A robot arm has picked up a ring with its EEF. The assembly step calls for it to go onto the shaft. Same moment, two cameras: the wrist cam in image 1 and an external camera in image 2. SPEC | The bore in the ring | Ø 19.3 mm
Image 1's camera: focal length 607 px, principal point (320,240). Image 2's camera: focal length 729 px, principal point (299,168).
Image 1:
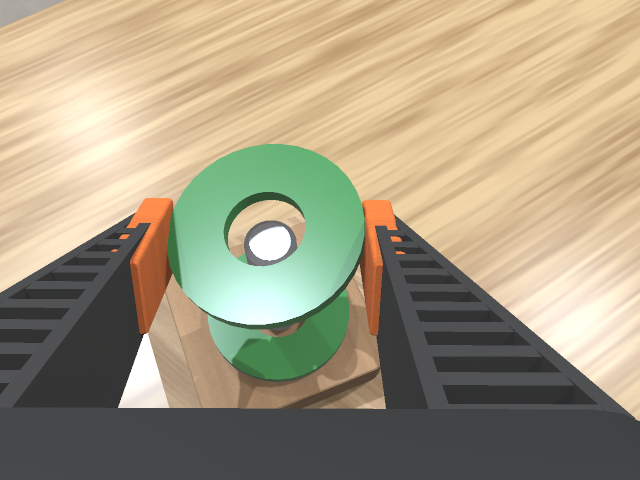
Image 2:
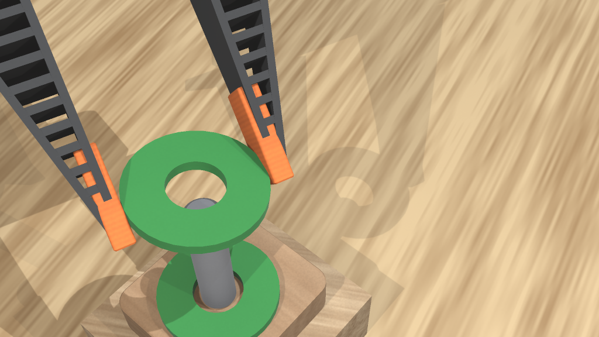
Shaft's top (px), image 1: (270,241)
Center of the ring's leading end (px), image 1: (267,235)
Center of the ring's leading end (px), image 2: (196,193)
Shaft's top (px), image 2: (201,212)
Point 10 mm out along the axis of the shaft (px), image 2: (197,194)
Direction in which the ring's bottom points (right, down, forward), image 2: [-0.10, 0.65, 0.75]
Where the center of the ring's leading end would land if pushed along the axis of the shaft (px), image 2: (199,207)
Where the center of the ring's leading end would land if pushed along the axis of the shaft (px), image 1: (269,249)
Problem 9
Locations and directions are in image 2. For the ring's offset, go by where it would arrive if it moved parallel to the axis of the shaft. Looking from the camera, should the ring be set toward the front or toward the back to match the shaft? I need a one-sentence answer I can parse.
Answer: It should be set toward the front.
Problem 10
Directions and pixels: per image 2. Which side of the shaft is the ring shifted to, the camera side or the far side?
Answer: The far side, 2.1 mm.
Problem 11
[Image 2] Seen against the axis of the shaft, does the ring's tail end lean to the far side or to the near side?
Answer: Far side
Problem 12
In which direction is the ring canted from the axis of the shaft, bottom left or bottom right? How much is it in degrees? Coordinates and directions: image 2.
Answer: Left, 7°
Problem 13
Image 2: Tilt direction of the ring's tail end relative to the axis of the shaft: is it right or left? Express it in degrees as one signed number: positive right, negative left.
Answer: 7
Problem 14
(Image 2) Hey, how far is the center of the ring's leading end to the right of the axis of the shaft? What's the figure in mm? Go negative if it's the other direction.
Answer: -0.4
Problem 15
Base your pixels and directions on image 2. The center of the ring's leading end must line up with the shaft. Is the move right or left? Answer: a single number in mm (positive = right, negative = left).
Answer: 0.4
